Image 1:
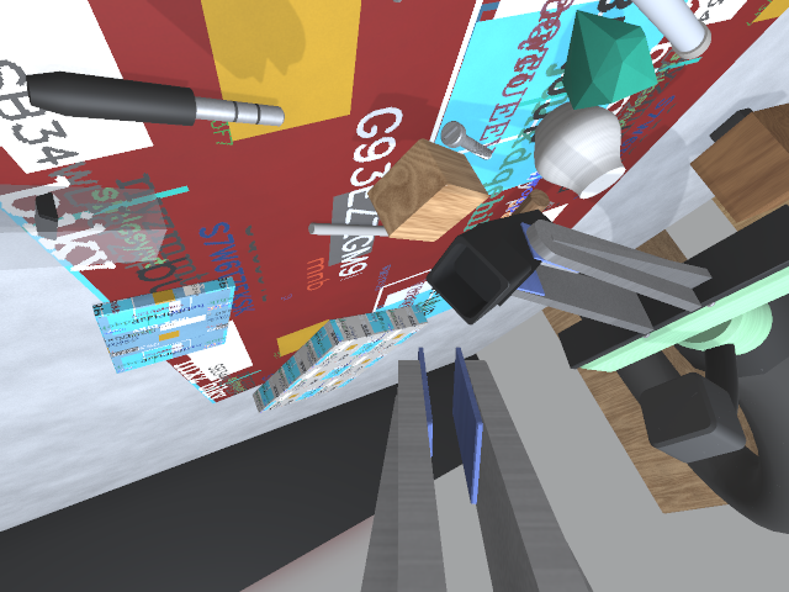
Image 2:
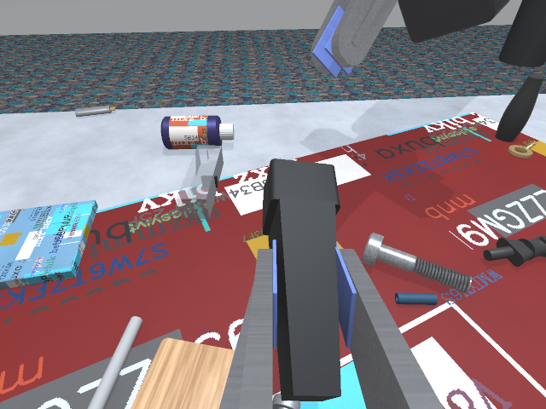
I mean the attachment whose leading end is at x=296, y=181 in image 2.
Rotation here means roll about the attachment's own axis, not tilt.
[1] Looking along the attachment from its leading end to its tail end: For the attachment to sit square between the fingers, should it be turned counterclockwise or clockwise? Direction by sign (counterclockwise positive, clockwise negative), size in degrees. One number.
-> -9
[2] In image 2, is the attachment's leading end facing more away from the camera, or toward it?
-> Away
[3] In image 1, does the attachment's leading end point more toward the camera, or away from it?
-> Toward
